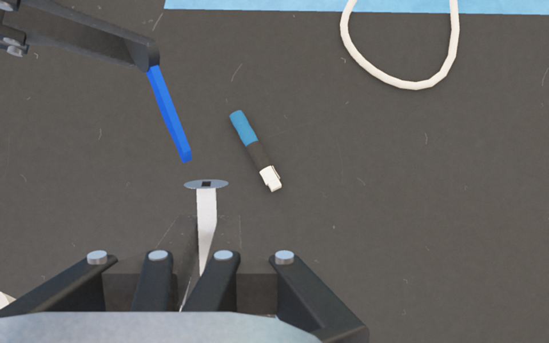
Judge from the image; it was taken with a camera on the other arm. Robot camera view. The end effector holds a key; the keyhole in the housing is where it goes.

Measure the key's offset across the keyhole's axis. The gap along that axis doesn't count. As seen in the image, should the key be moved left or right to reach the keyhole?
Right

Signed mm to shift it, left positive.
-5.4 mm

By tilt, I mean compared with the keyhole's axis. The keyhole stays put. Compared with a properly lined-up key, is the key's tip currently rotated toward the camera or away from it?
The tip is rotated 4.1° toward the camera.

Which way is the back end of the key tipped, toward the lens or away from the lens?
Away from the lens

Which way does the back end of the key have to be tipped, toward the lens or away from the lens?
Toward the lens

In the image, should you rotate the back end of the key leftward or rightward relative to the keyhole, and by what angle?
Rightward, 18.5°
